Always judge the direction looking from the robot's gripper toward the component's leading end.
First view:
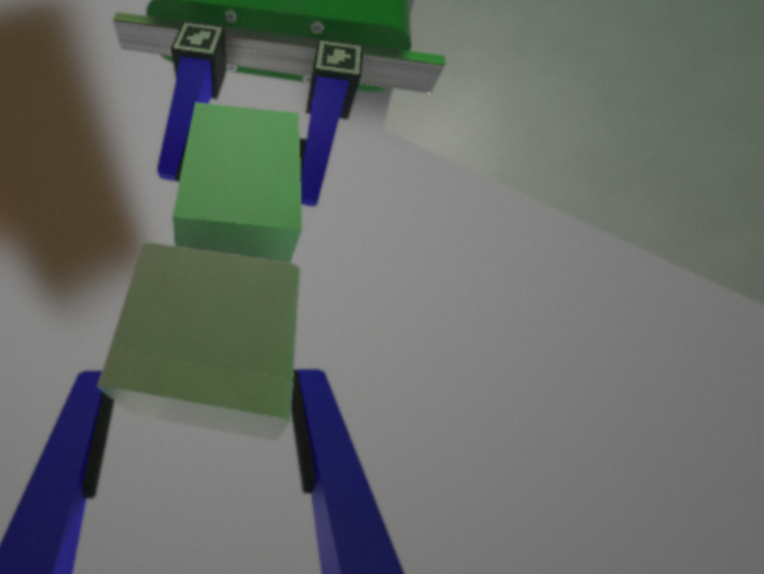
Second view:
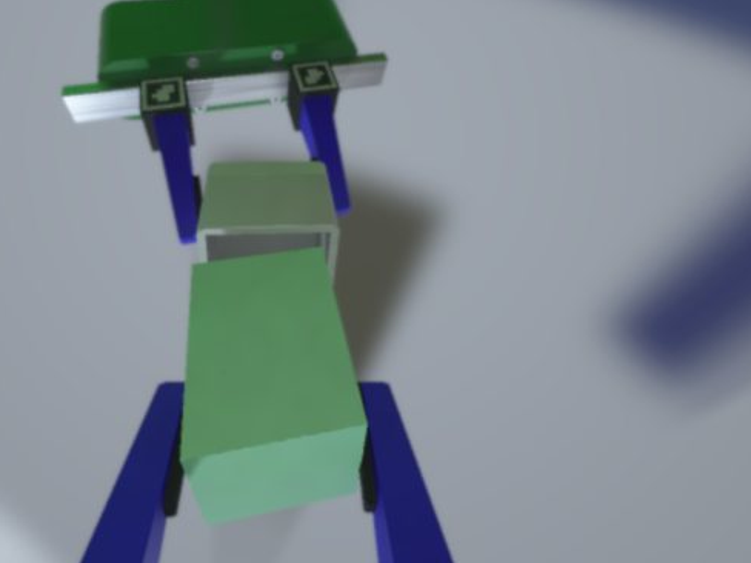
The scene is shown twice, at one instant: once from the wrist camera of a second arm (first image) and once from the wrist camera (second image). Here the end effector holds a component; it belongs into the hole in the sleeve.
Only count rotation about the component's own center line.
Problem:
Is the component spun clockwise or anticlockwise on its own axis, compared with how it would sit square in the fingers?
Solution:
Anticlockwise
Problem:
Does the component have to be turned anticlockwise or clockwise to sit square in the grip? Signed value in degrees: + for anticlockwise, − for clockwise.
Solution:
-4
